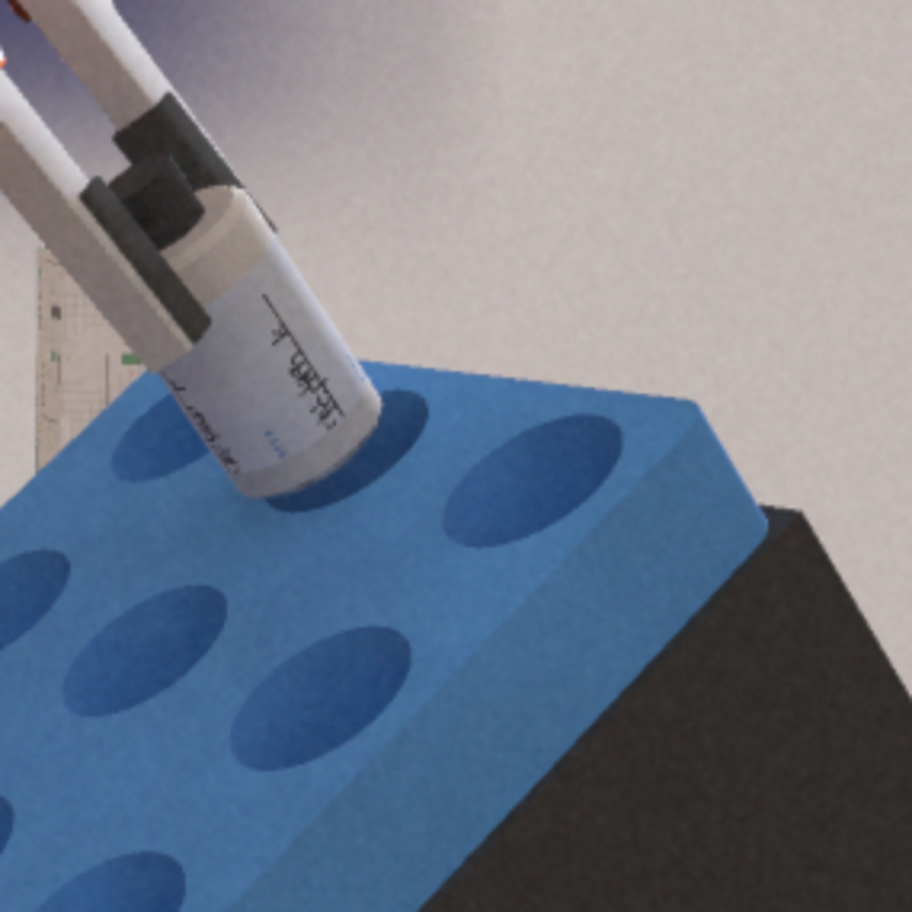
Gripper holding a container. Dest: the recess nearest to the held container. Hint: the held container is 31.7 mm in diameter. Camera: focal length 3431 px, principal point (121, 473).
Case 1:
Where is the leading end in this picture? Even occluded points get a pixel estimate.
(313, 450)

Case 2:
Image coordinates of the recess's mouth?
(345, 450)

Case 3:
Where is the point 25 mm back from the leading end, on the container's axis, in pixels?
(243, 346)

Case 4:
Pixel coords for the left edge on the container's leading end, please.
(251, 491)

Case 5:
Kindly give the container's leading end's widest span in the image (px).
148

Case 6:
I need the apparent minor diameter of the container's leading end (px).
55

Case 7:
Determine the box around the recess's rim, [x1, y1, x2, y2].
[264, 389, 428, 512]

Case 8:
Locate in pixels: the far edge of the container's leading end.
(298, 427)

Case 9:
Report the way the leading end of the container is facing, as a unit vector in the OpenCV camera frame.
[0.53, 0.77, 0.35]

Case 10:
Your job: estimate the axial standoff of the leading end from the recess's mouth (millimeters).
2.5

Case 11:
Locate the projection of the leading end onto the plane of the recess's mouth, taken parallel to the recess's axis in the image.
(320, 461)

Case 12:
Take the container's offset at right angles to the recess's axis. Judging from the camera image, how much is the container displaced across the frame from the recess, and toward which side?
5.1 mm toward the left

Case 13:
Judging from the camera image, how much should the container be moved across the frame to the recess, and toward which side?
5.1 mm toward the right

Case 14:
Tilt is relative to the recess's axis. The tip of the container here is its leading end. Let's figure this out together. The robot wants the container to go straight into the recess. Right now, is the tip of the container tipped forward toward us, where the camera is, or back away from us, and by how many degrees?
Forward toward us, 3 degrees.

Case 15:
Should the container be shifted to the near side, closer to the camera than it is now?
Yes

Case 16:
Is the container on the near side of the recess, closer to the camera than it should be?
No

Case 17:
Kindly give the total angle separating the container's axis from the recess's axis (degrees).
3
